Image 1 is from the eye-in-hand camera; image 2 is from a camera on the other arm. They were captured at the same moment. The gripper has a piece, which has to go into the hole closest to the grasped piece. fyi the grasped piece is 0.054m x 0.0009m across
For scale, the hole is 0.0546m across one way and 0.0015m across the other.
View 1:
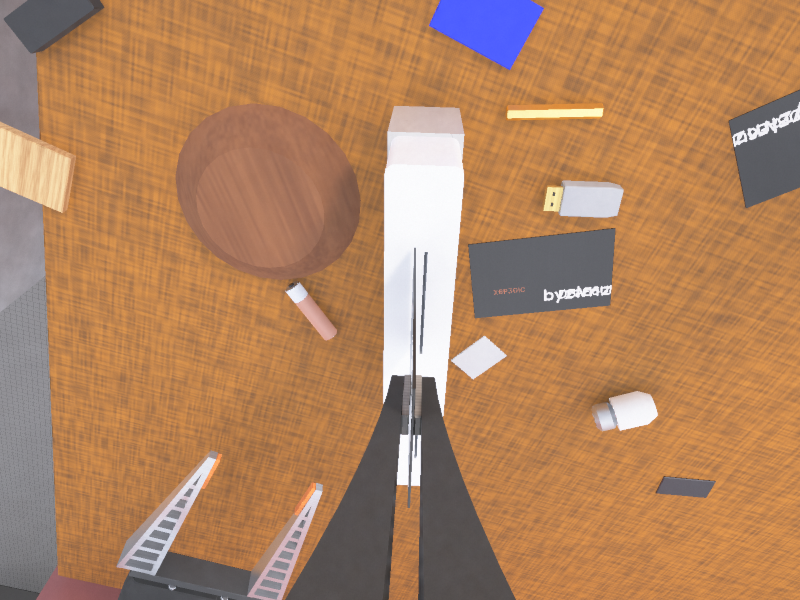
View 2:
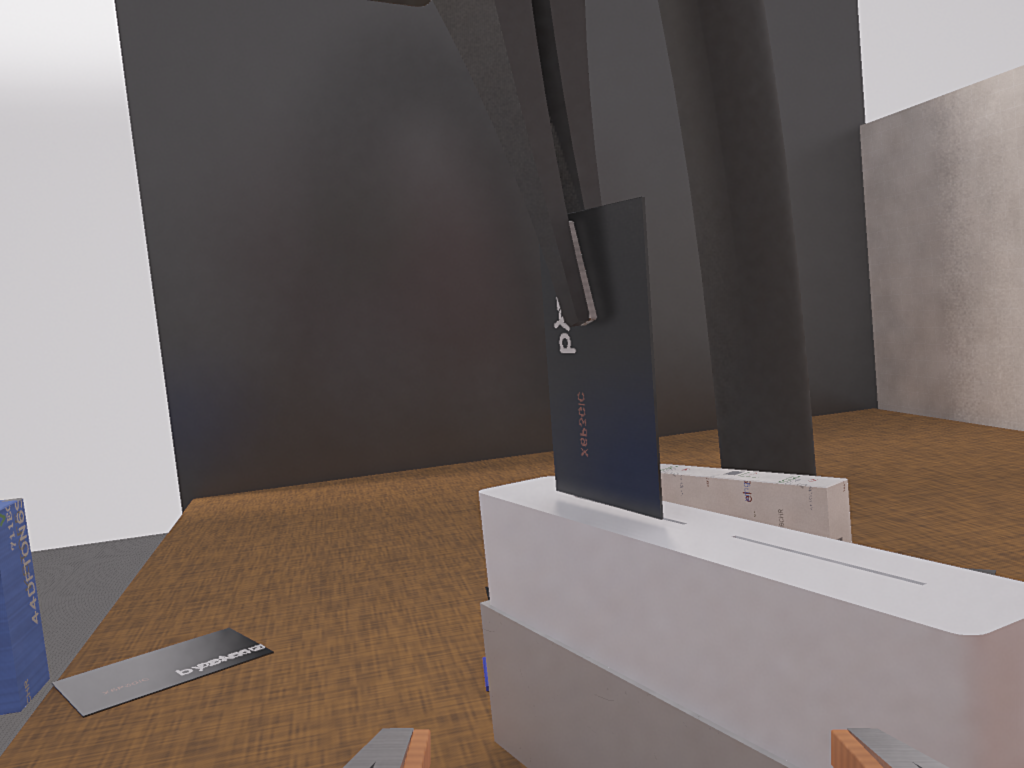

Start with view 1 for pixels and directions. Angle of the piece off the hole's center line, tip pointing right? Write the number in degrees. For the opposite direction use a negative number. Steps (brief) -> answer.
Tip at (412, 301)
50 mm back along its center line: (412, 376)
If it were straight, that would be at (408, 374)
The difference has a component of 3.2 px right
At about 2.74 px/mm, that's 3.2 / 2.74 = 1.2 mm
Its tail end leans asin(1.2 / 50) = 1° that way, so its tip points left
So: -1
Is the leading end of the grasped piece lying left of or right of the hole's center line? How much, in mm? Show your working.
Tip at (412, 301), hole at (423, 305)
Gap along the axis ≈ 1.8 mm
Pushed straight in, it lands at (413, 299)
Its miss has a component of 10.6 px left
Scale that way ≈ 2.23 px/mm
Offset = 10.6 / 2.23 = 4.8 mm
So: left, 4.8 mm
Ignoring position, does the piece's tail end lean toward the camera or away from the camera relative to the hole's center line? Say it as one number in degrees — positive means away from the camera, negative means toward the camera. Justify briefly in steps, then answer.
If it were straight, the piece would be seen about 33° from end-on
It's seen about 33° from end-on
Its tail end leans 33 - 33 = 0°
So: 0
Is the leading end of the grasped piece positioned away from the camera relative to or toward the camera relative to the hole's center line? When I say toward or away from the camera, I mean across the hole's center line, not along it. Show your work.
View 1: tip at (412, 301), hole at (423, 305)
View 2: tip at (605, 504), hole at (625, 508)
Let g be the gap along the axis, d the offset away from view 1's camera, and s the offset to the right in view 1
s ≈ -4.7 mm
In view 1 it looks -1.9 mm out along the axis: 0.54 g + 0.84 d + 0.02 s = -1.9
In view 2 it looks 1.8 mm out along the axis: 0.97 g - 0.19 d + 0.13 s = 1.8
Solving: g = 1.8 mm, d = -3.3 mm
So: toward
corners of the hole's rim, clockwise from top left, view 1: (424, 253), (427, 253), (422, 352), (419, 352)
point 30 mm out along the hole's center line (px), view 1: (422, 346)
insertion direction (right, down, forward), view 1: [0.05, -0.53, 0.84]
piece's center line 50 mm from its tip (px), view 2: (594, 334)
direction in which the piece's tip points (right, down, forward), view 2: [0.07, 0.99, 0.09]
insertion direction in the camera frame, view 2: [0.10, 0.99, 0.09]
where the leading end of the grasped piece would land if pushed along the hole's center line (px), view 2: (605, 510)
